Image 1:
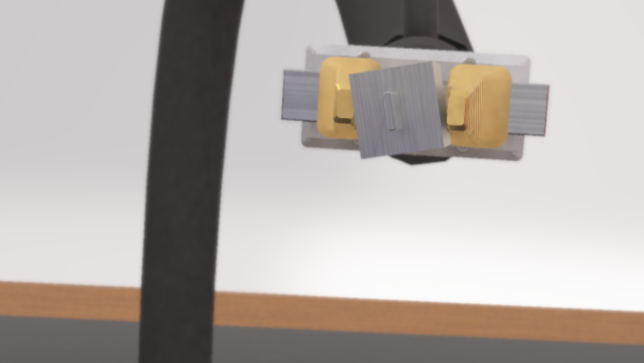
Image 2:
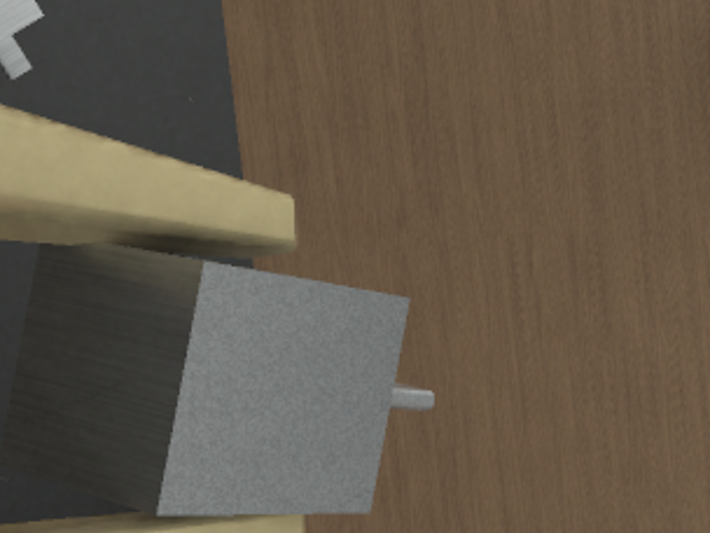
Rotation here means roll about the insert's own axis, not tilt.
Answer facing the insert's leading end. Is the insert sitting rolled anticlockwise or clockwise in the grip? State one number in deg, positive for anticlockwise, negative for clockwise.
12
